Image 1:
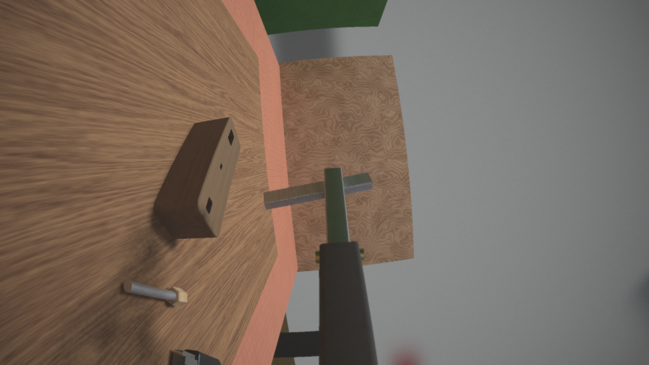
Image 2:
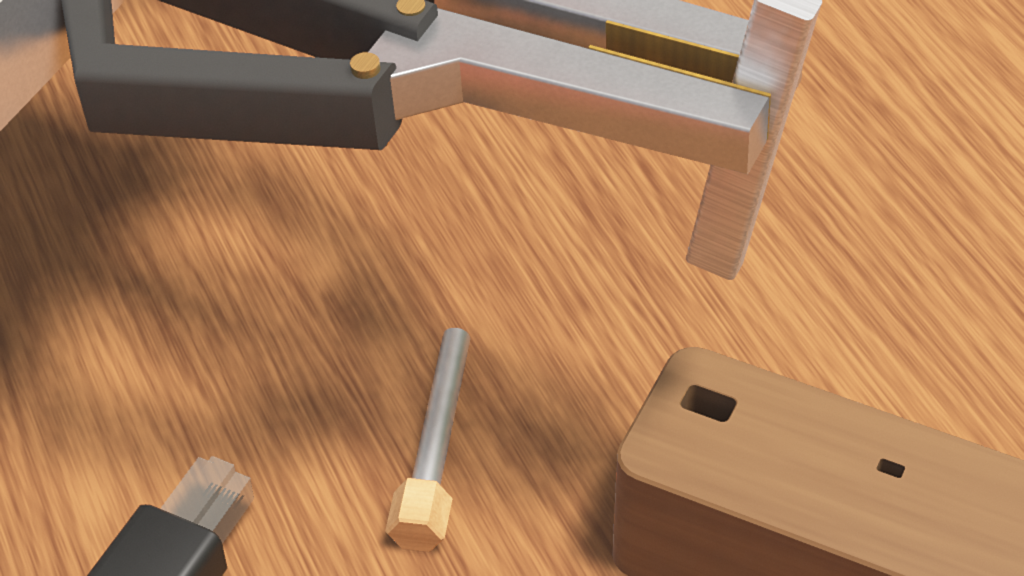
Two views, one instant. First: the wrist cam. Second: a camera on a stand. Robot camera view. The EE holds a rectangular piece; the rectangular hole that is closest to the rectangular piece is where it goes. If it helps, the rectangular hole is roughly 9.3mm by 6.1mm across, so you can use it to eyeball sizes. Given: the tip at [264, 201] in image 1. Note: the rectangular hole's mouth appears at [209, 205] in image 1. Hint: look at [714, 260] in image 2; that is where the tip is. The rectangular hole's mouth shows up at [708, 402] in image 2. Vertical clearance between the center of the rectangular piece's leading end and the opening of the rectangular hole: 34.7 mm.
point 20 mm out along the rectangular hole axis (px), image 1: [241, 202]
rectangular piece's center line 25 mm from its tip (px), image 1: [310, 192]
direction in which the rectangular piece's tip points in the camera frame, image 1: [-0.98, 0.19, -0.08]
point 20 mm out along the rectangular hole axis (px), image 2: [716, 330]
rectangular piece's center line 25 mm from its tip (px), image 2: [743, 158]
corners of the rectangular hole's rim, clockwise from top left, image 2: [691, 382], [738, 399], [726, 423], [678, 406]
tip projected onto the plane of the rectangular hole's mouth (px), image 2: [701, 390]
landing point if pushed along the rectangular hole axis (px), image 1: [207, 205]
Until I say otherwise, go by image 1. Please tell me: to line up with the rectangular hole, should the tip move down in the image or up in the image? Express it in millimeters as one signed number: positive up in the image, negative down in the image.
0.1
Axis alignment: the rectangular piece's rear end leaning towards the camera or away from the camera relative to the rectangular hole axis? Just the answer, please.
away
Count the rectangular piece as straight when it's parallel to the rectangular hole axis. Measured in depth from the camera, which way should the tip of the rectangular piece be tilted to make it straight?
Away from the camera
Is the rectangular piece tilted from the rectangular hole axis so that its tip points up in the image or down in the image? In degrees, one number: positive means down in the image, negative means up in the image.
6
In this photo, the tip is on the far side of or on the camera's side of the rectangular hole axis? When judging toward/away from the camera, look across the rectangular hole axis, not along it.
camera's side
